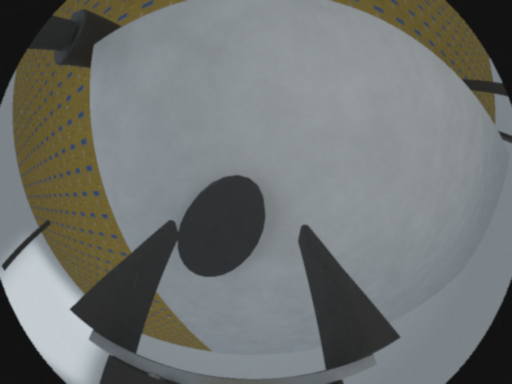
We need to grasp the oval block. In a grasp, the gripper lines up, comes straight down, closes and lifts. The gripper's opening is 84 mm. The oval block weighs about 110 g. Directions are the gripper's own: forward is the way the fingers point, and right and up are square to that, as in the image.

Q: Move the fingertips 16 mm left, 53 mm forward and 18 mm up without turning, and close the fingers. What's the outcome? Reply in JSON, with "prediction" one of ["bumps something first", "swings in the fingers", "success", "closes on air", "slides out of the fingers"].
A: {"prediction": "slides out of the fingers"}
